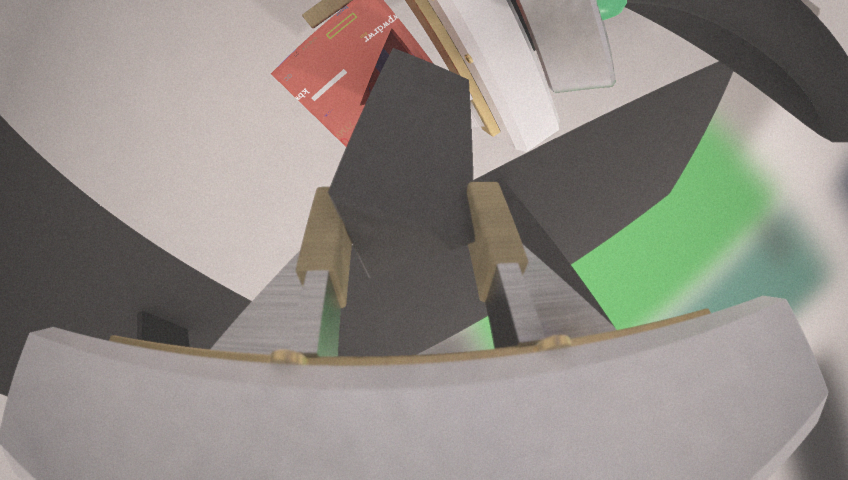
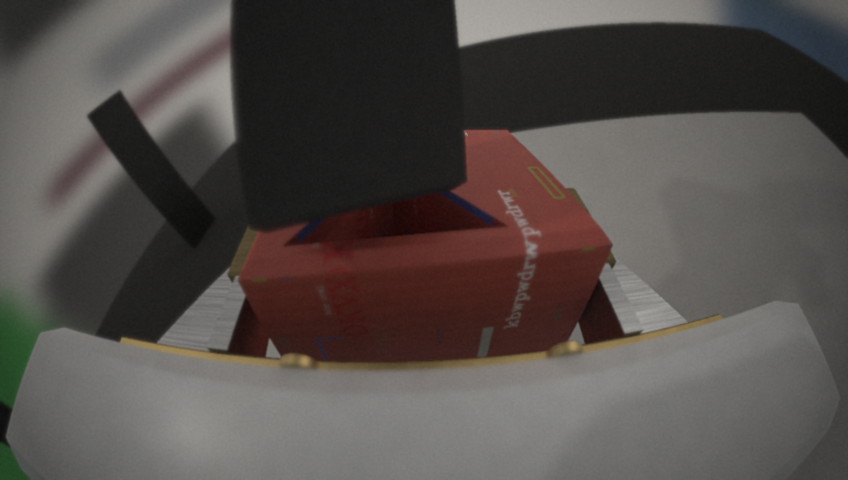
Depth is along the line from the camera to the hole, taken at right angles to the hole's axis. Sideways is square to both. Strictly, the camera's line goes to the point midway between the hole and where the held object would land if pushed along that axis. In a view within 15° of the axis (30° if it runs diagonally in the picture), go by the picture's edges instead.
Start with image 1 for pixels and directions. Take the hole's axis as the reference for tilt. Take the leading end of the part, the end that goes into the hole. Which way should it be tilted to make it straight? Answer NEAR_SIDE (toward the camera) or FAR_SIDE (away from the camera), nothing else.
FAR_SIDE
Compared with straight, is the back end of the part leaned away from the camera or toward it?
Away from the camera
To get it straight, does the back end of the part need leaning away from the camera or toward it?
Toward the camera
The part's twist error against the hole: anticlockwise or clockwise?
The twist error is anticlockwise.
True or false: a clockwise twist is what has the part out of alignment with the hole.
False
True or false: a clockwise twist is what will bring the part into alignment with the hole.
True
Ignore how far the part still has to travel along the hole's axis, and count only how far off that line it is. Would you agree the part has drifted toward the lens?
No
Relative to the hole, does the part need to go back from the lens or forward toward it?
Forward toward the lens, 7 mm.
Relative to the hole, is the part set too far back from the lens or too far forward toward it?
Too far back from the lens, 7 mm.
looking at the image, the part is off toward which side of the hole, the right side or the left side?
the right side
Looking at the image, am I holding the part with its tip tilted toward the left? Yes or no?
No
